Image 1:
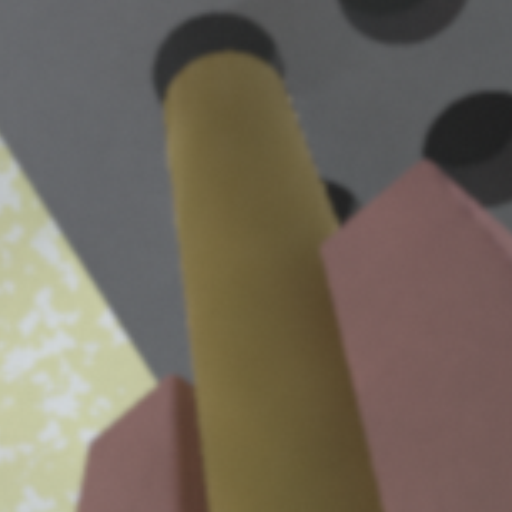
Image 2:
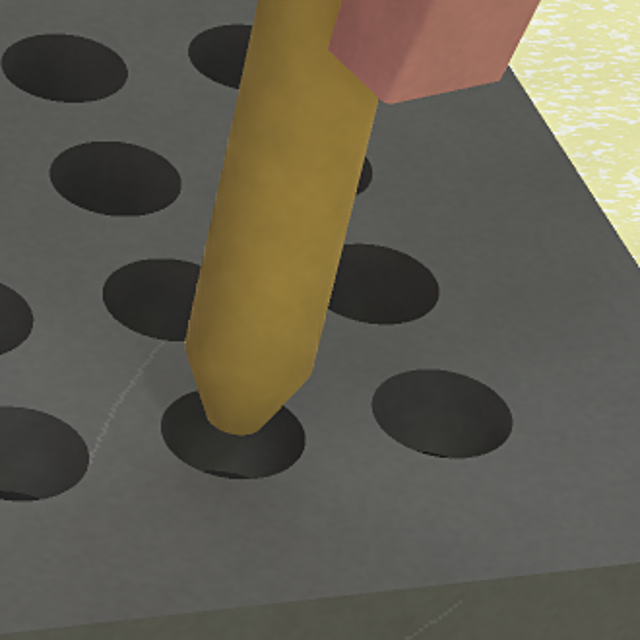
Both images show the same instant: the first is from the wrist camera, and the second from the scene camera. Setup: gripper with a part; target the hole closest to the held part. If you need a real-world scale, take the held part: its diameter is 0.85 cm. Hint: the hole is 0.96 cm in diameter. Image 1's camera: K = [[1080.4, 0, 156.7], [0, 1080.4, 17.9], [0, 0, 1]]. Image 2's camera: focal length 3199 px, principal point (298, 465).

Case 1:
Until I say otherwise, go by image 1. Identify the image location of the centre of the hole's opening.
(218, 74)

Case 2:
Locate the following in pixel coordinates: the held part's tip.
(218, 80)

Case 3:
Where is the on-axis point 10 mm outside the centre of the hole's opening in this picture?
(224, 129)

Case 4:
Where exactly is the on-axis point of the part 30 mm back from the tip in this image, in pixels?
(283, 345)

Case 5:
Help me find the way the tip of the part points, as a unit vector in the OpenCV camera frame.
[-0.04, -0.35, 0.94]

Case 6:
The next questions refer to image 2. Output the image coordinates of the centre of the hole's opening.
(233, 432)

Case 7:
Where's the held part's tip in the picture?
(234, 417)

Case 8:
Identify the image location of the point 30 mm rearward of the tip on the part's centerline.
(326, 17)

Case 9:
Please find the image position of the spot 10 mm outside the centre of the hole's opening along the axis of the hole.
(252, 310)

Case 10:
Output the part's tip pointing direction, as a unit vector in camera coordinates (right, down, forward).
[-0.20, 0.79, 0.58]

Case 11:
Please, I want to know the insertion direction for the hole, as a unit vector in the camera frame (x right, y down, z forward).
[-0.13, 0.77, 0.62]

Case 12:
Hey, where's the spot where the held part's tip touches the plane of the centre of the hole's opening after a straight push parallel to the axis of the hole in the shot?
(232, 432)

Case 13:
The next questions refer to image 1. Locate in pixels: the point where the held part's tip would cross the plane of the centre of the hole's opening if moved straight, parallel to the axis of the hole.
(218, 74)

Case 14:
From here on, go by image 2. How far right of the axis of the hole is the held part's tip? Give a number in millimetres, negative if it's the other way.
0

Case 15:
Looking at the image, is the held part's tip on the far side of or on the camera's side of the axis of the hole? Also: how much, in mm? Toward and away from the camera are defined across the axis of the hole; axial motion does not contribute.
0 mm

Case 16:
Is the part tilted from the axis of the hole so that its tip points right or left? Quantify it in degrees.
left, 3°

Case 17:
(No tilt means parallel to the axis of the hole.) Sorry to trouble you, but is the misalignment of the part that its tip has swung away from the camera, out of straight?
No

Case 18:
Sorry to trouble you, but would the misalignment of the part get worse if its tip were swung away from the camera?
No

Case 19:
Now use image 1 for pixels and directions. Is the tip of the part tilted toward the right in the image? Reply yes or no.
no
